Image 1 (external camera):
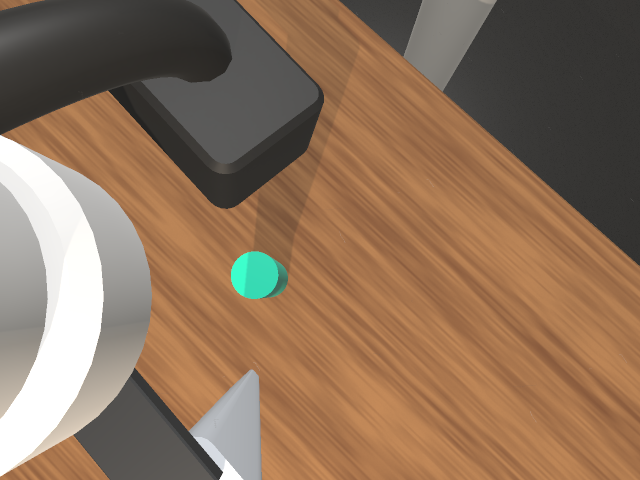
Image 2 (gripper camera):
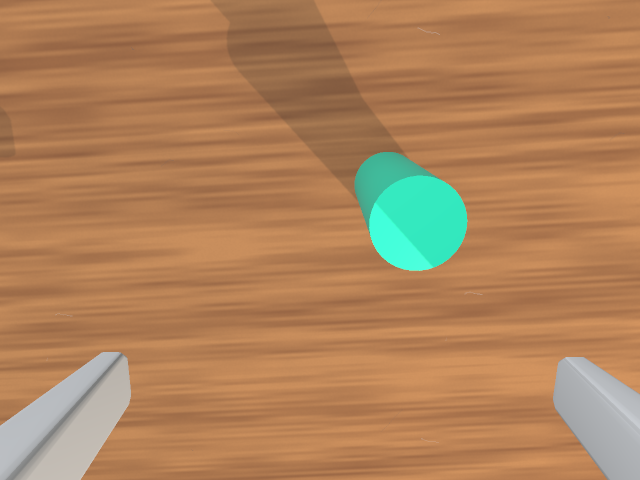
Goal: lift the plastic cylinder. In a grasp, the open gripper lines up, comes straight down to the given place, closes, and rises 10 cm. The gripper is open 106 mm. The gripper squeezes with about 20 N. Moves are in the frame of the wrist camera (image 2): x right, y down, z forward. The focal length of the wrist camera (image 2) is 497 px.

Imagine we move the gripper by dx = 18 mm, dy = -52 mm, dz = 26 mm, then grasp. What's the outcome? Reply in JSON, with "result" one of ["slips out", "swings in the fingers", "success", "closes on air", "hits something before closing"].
{"result": "success"}

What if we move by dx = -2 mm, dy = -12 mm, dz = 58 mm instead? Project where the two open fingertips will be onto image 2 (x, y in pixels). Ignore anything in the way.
(184, 298) and (474, 301)

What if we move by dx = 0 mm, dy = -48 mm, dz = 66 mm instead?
(195, 203) and (473, 206)

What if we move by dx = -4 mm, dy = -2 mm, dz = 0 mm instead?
(115, 369) and (541, 373)
